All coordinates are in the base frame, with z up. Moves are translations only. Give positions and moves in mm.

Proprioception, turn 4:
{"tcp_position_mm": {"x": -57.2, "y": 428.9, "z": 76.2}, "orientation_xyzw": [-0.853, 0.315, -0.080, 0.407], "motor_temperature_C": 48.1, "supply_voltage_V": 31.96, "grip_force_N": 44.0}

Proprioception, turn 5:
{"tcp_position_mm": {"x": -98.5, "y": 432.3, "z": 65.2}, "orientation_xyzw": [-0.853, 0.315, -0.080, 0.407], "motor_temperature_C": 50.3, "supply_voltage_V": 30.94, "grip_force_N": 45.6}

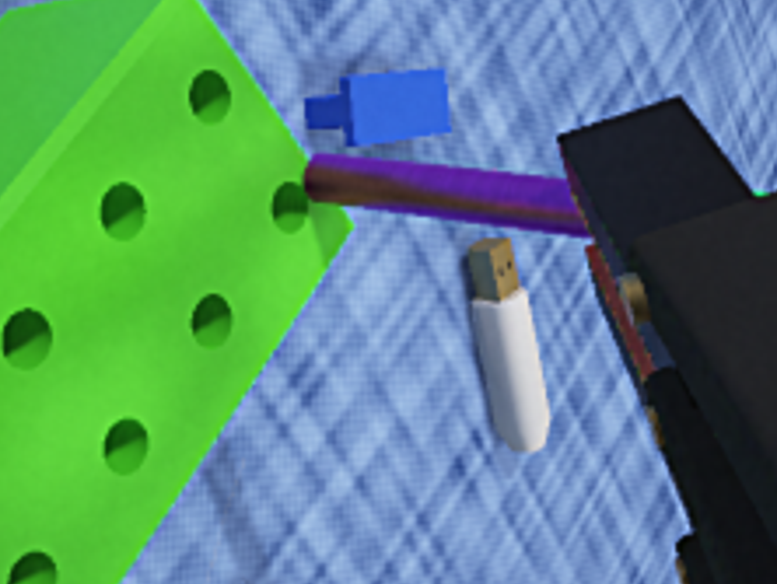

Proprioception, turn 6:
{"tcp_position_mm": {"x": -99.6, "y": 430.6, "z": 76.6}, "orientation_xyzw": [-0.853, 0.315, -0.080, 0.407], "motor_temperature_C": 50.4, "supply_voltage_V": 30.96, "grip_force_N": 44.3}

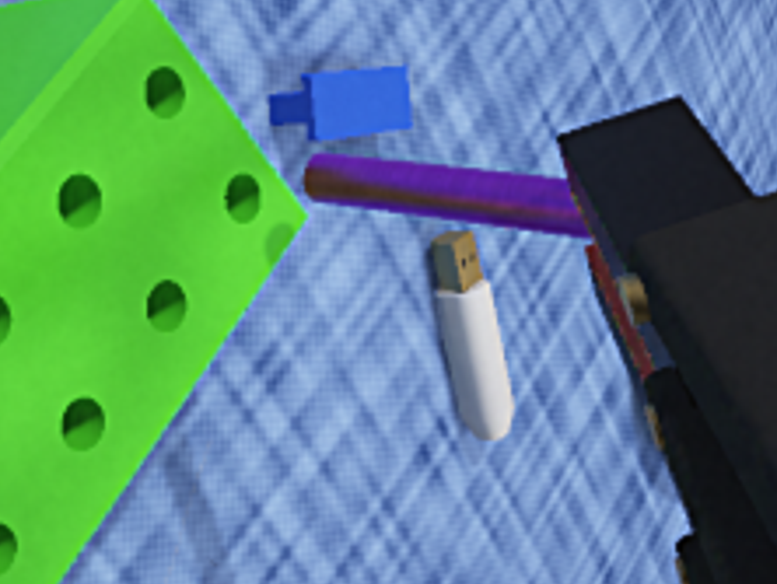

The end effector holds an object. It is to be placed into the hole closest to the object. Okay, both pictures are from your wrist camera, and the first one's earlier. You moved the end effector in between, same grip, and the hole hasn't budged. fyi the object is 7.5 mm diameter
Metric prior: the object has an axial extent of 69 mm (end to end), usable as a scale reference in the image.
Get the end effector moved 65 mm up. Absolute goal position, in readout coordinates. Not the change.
{"x": -99.6, "y": 430.6, "z": 141.6}

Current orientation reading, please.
[-0.853, 0.315, -0.080, 0.407]

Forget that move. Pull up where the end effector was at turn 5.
{"x": -98.5, "y": 432.3, "z": 65.2}
